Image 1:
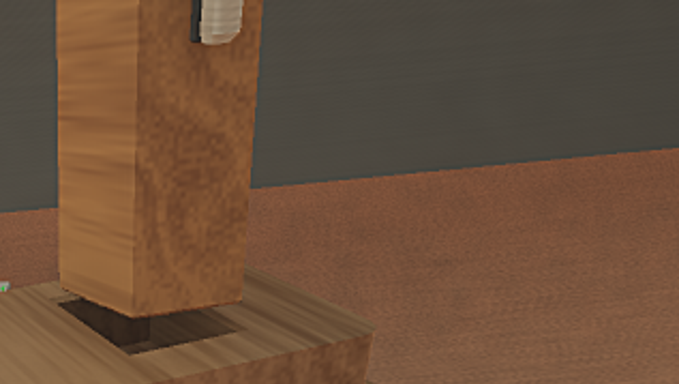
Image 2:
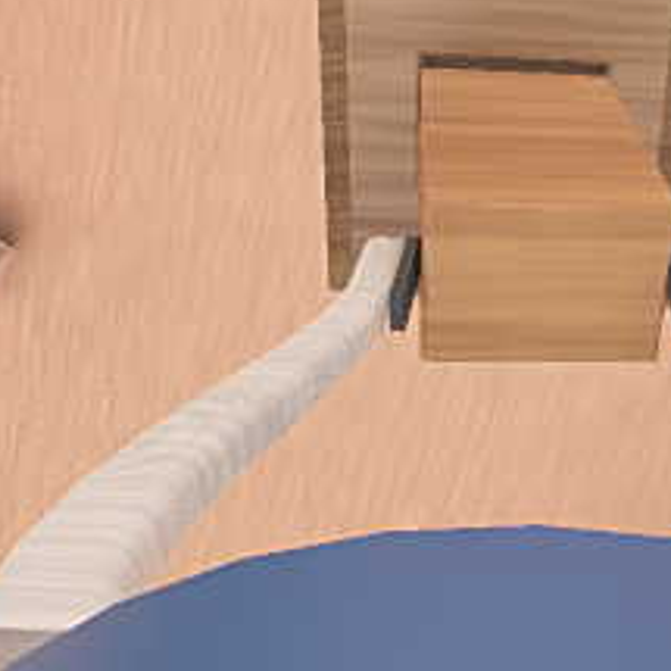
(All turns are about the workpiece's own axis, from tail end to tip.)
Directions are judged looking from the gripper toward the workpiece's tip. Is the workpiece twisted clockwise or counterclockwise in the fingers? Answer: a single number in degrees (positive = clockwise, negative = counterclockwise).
+3.3

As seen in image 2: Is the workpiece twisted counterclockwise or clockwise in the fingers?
clockwise

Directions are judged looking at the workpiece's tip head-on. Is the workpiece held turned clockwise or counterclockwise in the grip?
counterclockwise

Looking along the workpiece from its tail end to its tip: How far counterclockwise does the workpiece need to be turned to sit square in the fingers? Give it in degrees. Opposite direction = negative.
+3.3
